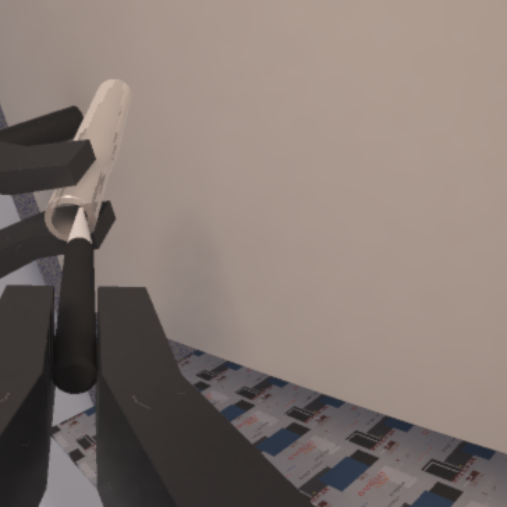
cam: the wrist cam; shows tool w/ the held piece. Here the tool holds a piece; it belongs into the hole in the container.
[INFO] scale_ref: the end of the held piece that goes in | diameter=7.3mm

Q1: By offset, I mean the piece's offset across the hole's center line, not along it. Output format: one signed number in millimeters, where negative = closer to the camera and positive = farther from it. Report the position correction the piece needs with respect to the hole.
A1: 6

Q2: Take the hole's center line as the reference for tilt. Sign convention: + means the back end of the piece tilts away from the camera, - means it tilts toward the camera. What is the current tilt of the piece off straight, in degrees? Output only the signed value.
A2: -14

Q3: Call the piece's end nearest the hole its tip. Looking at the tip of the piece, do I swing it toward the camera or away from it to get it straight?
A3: Toward

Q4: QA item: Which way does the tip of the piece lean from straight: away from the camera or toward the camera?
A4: The tip leans 14° away from the camera.

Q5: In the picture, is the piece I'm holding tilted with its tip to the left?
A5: Yes

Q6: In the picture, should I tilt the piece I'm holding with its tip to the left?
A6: No

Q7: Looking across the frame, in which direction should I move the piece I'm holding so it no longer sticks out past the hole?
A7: To the left.

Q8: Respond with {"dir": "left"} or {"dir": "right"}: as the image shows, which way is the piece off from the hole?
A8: {"dir": "right"}

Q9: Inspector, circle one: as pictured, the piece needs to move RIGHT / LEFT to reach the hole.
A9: Left
